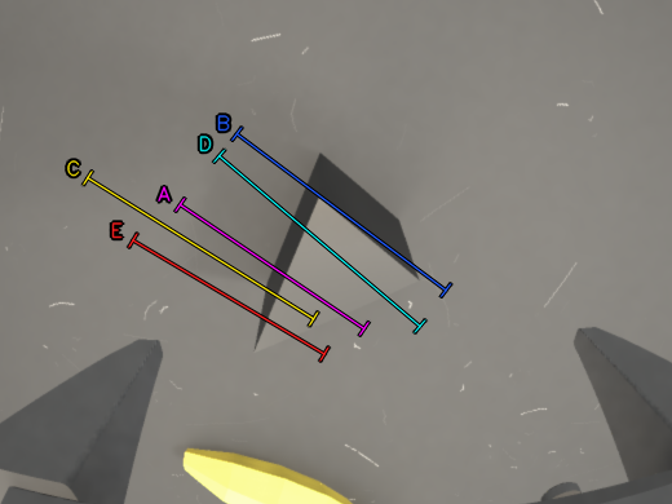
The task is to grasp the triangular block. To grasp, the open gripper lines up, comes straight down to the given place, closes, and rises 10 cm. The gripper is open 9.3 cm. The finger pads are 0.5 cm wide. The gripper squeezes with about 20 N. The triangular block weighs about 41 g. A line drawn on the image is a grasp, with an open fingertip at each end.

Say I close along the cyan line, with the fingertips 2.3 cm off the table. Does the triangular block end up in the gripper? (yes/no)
yes
